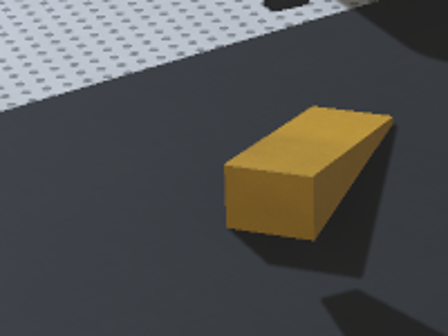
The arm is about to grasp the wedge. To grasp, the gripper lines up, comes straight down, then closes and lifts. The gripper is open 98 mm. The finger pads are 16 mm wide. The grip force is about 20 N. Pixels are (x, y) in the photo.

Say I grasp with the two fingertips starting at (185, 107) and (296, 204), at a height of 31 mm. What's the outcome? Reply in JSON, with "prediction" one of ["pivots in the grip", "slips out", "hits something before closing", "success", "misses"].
{"prediction": "misses"}
